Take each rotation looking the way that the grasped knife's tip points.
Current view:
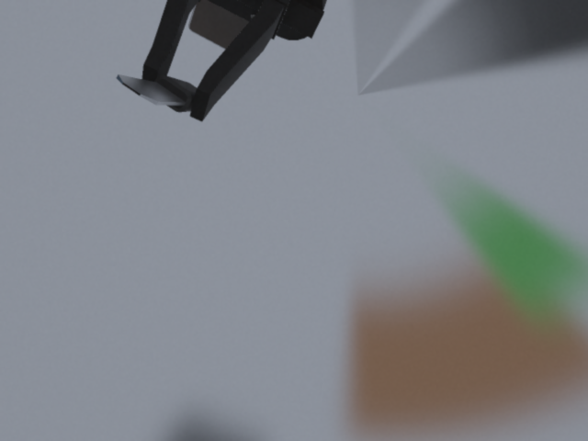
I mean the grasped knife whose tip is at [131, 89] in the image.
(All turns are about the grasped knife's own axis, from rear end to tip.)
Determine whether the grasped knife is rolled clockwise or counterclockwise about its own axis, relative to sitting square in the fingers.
counterclockwise
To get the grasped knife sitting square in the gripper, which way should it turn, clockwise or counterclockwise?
clockwise
